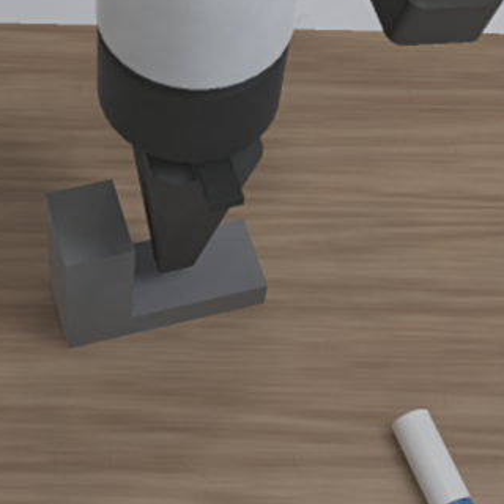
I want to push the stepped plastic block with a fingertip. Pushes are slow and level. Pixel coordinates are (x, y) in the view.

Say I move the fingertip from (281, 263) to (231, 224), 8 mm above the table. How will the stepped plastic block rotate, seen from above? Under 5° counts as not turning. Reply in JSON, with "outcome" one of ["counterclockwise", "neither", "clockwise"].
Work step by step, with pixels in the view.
In the view, it goes mostly left.
The center of mass is at (122, 269). Projected to the push's height, it's at (122, 290).
The push's line passes above the center of mass.
Pushing left, above the center of mass, turns it counterclockwise.
Answer: {"outcome": "counterclockwise"}
